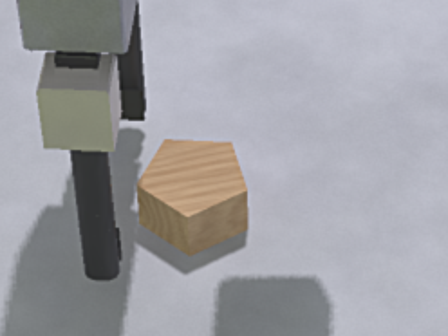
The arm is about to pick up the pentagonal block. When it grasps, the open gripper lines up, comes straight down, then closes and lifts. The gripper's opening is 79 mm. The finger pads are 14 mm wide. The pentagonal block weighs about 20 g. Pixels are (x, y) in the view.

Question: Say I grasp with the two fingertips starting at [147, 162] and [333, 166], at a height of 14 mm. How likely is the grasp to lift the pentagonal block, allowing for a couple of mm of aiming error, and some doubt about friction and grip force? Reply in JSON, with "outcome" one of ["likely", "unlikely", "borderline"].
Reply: {"outcome": "borderline"}
